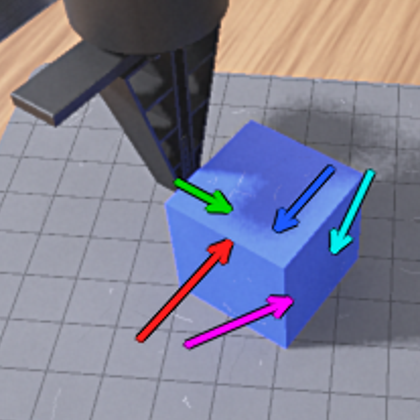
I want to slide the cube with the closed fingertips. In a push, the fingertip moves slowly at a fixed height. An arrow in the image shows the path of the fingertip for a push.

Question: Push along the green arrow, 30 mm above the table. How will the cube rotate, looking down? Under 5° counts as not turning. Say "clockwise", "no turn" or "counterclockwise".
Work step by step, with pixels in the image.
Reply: The push goes from (177, 182) to (227, 208).
In the image, it goes mostly right.
The center of mass is at (268, 232).
The push's line passes through the center of mass.
Pushing right, through the center of mass, slides it with almost no turn.
Answer: no turn
